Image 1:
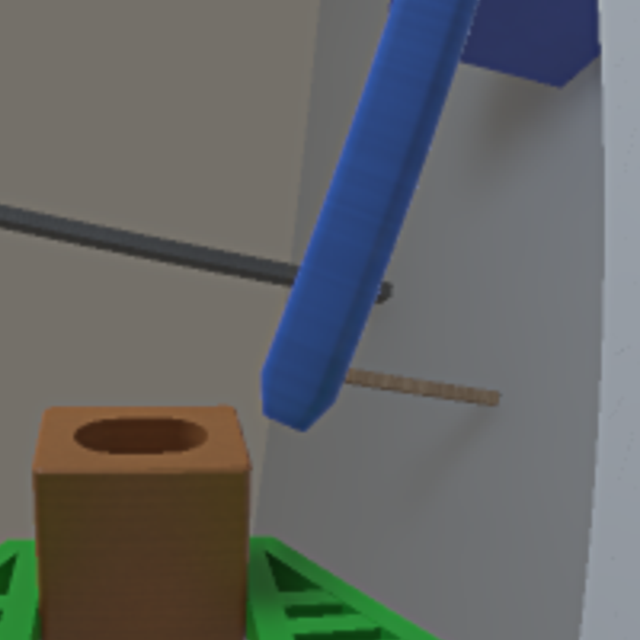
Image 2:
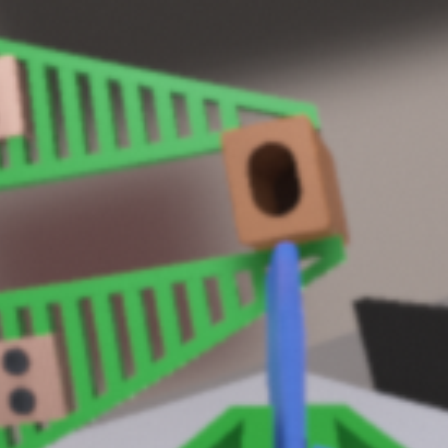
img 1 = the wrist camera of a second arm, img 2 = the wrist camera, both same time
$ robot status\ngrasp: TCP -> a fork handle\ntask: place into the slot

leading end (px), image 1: (284,422)
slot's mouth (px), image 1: (140,435)
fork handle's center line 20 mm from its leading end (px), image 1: (351,244)
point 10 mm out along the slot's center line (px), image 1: (140,346)
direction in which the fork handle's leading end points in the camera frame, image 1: [-0.33, 0.94, 0.01]
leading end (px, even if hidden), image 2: (281,259)
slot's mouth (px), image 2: (274,179)
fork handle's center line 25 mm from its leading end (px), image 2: (283,301)
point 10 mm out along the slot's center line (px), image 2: (265,172)
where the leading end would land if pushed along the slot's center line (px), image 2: (283,260)
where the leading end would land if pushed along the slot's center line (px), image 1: (283,436)
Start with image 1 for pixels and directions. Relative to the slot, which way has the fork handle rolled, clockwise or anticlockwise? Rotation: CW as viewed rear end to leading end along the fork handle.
clockwise
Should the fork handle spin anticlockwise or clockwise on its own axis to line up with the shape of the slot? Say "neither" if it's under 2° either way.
anticlockwise
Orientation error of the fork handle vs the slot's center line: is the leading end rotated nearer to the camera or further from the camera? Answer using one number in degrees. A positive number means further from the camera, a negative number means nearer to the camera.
-7
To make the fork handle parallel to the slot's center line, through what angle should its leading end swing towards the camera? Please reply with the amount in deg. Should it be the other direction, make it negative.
-7
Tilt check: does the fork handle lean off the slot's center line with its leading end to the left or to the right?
left
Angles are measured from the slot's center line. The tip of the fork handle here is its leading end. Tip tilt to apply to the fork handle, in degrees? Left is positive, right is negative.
-19°
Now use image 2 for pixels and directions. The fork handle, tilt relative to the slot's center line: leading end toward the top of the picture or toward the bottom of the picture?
up
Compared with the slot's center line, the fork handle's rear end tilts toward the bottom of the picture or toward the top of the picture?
down
